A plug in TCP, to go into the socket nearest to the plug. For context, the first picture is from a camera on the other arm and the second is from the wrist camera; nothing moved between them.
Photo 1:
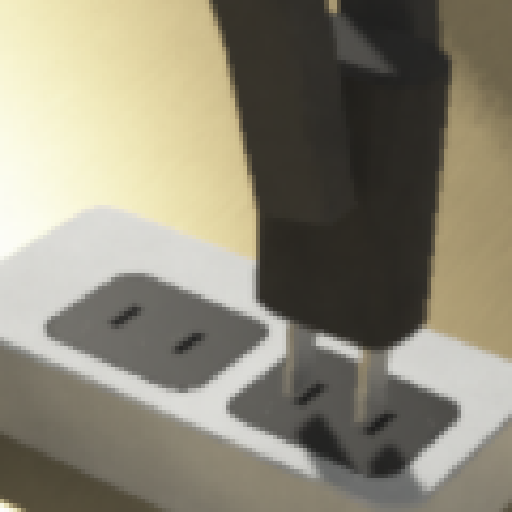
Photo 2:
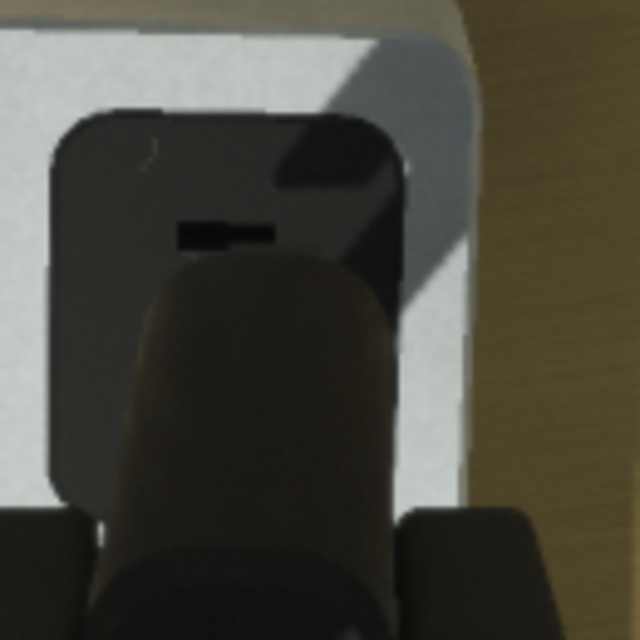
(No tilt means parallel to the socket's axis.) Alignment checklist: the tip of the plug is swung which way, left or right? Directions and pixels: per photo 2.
right

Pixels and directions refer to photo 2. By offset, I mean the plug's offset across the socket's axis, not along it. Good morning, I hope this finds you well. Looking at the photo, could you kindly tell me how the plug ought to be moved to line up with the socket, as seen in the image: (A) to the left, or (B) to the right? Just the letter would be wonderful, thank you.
A

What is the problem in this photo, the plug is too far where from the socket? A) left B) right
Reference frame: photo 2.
B

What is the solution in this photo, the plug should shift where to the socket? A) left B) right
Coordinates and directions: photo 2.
A
